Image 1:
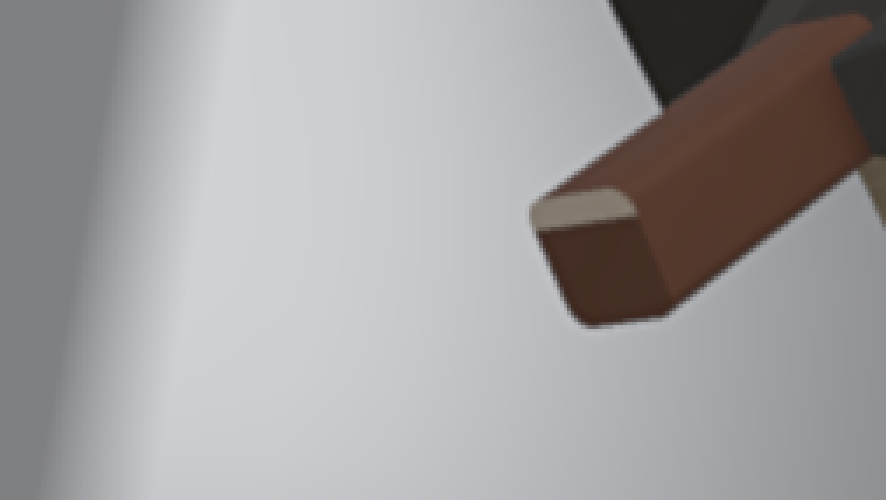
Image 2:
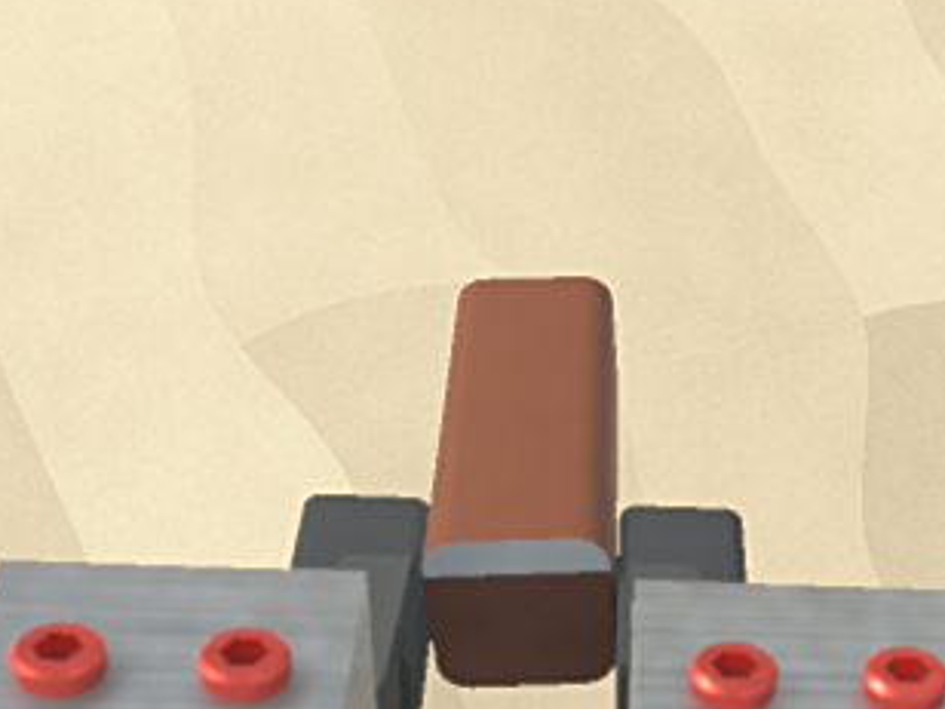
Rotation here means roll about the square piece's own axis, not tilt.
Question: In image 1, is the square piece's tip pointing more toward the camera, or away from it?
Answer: toward
